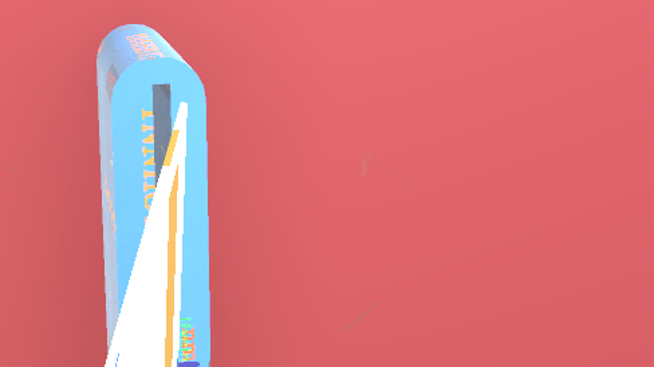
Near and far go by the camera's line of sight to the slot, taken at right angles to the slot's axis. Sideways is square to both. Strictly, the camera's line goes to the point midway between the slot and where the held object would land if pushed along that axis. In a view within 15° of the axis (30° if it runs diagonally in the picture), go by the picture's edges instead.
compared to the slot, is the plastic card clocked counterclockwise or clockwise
clockwise
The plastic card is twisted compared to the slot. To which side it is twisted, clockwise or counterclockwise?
Clockwise
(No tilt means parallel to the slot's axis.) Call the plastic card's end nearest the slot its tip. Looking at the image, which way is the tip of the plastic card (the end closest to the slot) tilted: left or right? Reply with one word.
right
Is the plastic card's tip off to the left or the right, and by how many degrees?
The right, 19°
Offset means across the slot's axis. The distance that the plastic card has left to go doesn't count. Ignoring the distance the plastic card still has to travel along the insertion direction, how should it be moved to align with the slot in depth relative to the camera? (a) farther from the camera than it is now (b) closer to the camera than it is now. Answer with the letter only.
a
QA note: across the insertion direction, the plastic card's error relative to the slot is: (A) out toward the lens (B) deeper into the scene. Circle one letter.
A
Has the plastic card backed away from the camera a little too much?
No
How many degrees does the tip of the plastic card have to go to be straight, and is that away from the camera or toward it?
3°, away from the camera
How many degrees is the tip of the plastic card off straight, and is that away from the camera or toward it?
3°, toward the camera
